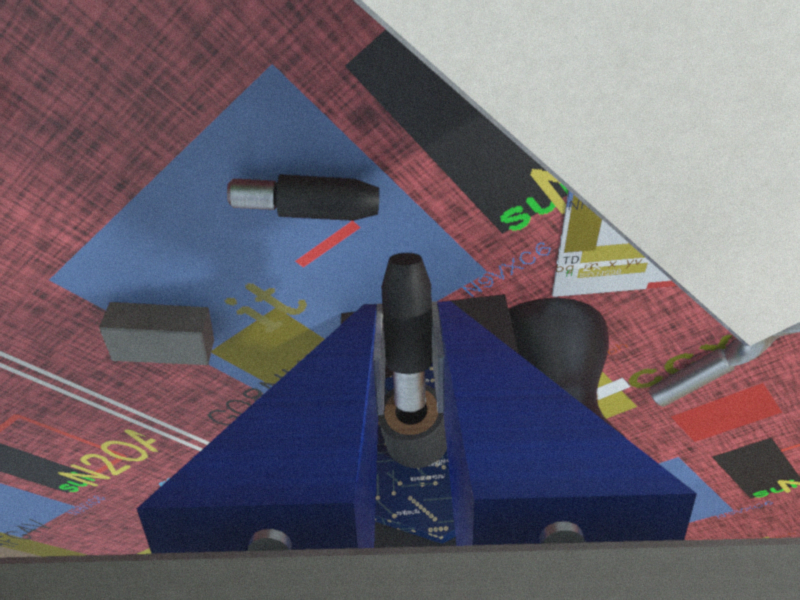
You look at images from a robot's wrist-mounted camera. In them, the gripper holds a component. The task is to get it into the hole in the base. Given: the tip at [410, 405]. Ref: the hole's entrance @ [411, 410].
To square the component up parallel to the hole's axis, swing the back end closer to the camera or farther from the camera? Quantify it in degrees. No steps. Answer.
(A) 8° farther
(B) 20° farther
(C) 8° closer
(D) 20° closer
D
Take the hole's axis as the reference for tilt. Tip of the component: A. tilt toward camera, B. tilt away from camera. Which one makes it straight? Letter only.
B
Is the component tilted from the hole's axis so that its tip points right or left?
Left
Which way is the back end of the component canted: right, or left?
It's canted right.
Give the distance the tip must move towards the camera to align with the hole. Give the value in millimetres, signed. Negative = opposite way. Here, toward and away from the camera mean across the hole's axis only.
0.1
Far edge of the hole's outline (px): [408, 396]
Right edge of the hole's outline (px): [427, 406]
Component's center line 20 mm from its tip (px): [408, 340]
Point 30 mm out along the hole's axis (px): [396, 341]
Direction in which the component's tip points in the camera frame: [0.04, 0.89, 0.45]
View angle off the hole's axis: 32°
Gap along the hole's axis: 2.4 mm
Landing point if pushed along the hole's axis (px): [411, 410]
